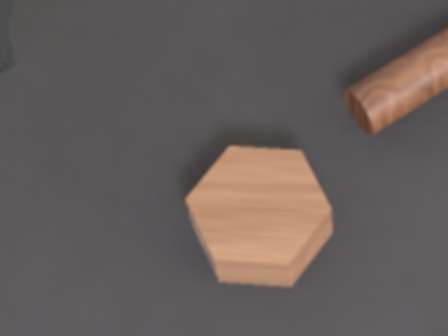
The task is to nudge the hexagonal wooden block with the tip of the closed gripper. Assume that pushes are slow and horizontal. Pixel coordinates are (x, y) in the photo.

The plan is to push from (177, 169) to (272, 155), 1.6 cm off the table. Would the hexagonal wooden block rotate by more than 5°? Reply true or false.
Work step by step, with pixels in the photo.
In the photo, it goes mostly right.
The center of mass is at (260, 215).
The push's line passes above the center of mass.
Pushing right, above the center of mass, turns it clockwise.
Answer: true
